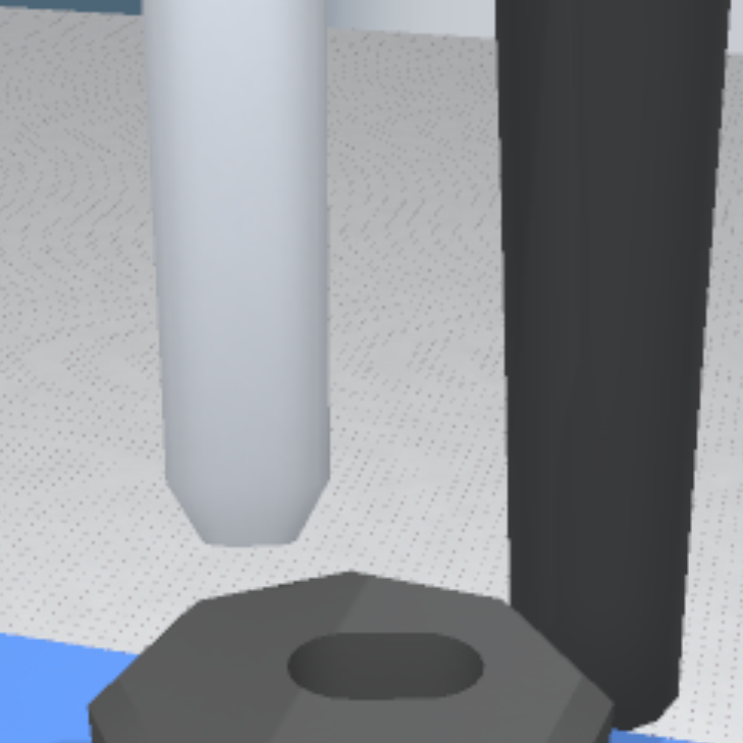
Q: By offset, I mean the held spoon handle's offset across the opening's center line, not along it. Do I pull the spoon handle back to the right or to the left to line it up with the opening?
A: right
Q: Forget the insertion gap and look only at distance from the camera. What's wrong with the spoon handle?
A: Too far from the camera.
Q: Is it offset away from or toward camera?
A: Away
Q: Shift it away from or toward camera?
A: Toward
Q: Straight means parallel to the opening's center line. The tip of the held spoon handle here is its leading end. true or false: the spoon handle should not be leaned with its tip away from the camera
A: false
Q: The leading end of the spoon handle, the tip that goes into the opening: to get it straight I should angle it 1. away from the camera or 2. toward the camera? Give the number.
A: 1
